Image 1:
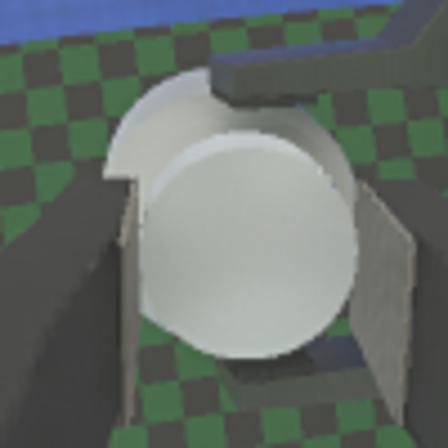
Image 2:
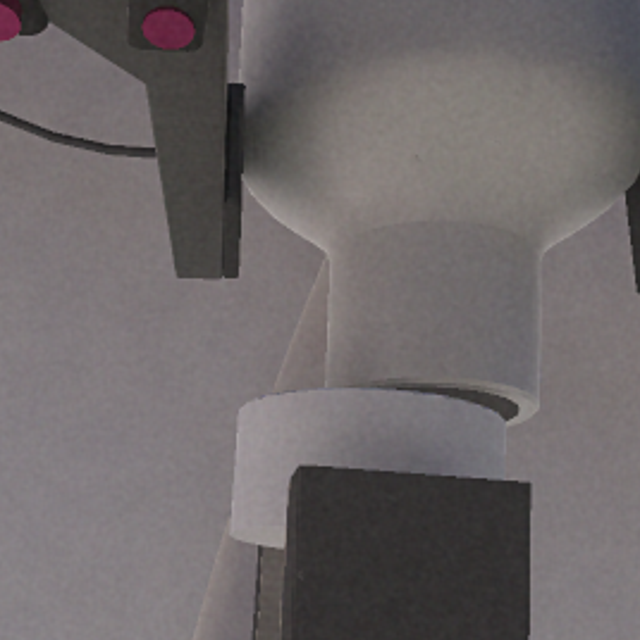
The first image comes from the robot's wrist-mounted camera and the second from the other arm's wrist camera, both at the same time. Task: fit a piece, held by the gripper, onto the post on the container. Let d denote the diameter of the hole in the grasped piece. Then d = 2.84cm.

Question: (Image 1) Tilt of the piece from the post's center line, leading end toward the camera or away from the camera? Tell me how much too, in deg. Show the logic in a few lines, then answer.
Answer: If it were straight, the piece would be seen about 16° from end-on
It's seen about 15° from end-on
Its rear end leans 16 - 15 = 1° toward the camera, so its leading end points away from the camera
Answer: 1° away

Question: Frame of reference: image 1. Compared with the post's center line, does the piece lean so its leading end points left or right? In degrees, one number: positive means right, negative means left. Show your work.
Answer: Leading end at (242, 231)
10 mm back along its center line: (246, 247)
If it were straight, that would be at (248, 247)
The difference has a component of 1.3 px left
At about 6.45 px/mm, that's 1.3 / 6.45 = 0.2 mm
Its rear end leans asin(0.2 / 10) = 1° that way, so its leading end points right
Answer: 1

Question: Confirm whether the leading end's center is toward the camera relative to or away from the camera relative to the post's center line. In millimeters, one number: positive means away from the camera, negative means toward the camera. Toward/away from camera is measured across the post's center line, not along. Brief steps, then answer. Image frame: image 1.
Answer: Image 1: leading end at (242, 231), post at (244, 271)
Image 2: leading end at (370, 420), post at (430, 410)
Let g be the gap along the axis, d the offset away from image 1's camera, and s the offset to the right in image 1
s ≈ 1.7 mm
In image 1 it looks -6.4 mm out along the axis: 0.31 g + 0.95 d - 0.02 s = -6.4
In image 2 it looks 1.3 mm out along the axis: 0.97 g - 0.02 d - 0.25 s = 1.3
Solving: g = 1.6 mm, d = -7.2 mm
Answer: -7.2
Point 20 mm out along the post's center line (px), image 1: (255, 311)
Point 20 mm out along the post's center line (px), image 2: (426, 569)
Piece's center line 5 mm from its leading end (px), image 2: (368, 459)
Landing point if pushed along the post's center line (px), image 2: (371, 407)
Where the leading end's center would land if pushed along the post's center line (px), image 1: (241, 228)

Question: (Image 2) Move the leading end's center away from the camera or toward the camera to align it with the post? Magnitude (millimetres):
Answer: 0.9 mm away
